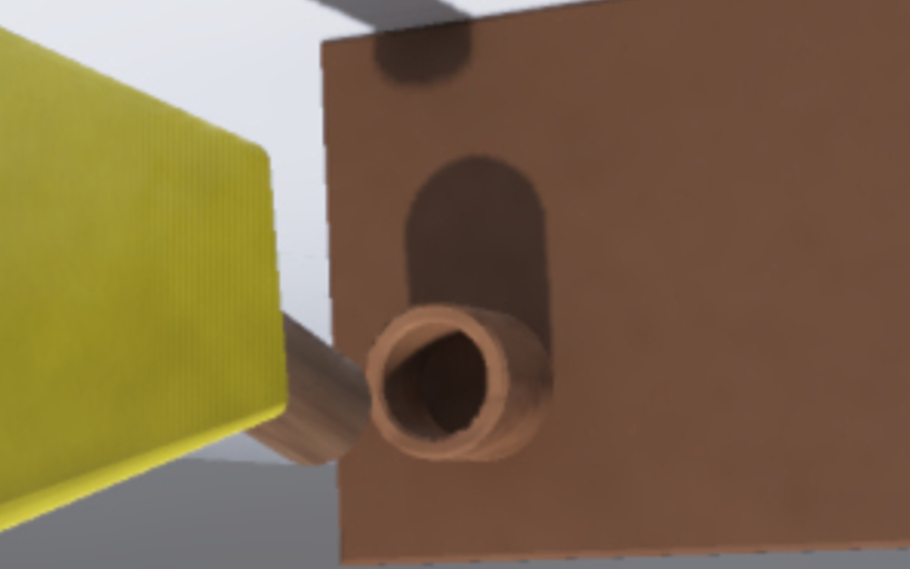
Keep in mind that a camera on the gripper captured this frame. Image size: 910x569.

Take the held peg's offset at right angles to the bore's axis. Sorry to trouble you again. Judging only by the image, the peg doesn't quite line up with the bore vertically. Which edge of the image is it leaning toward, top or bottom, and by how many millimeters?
Bottom, 3.1 mm

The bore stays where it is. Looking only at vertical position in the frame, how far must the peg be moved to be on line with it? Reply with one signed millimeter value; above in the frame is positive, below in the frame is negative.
+3.1 mm

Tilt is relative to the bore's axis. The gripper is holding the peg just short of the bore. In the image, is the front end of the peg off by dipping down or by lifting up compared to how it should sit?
down

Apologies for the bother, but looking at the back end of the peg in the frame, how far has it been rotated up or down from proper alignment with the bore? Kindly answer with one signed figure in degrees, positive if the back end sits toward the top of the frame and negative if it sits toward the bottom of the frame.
+14.9°

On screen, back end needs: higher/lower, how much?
Lower, 14.9°

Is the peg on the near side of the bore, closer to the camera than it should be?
No

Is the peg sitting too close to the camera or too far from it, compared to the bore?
Too far

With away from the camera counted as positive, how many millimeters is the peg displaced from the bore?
3.3 mm
